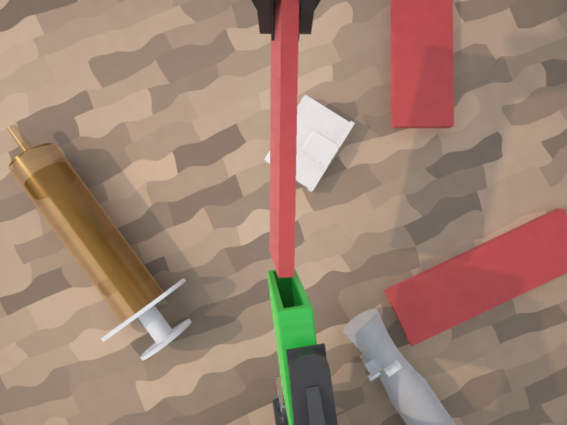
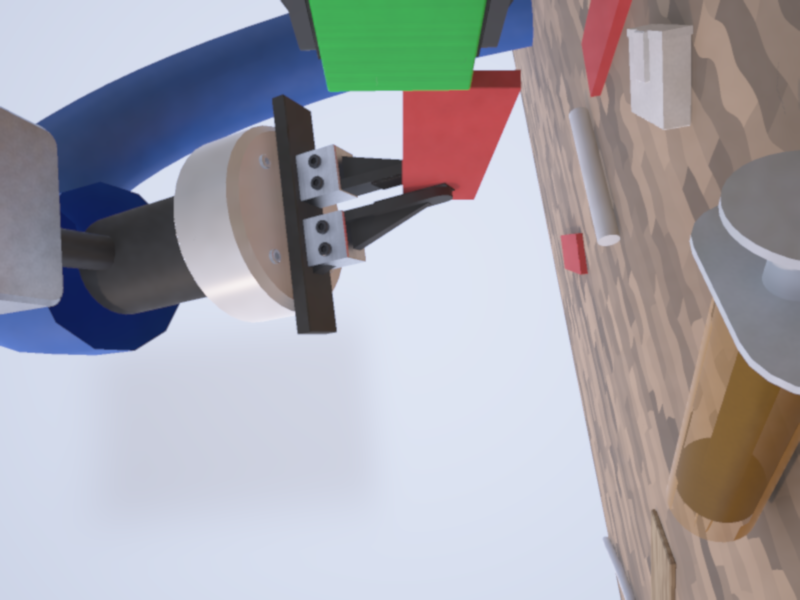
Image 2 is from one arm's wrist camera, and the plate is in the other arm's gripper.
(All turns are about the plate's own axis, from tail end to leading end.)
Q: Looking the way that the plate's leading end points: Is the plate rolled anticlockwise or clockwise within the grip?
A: Anticlockwise
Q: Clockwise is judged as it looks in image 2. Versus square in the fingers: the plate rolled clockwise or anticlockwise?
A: Clockwise
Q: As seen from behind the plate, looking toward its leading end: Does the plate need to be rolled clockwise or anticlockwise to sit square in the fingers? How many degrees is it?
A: 7 degrees clockwise
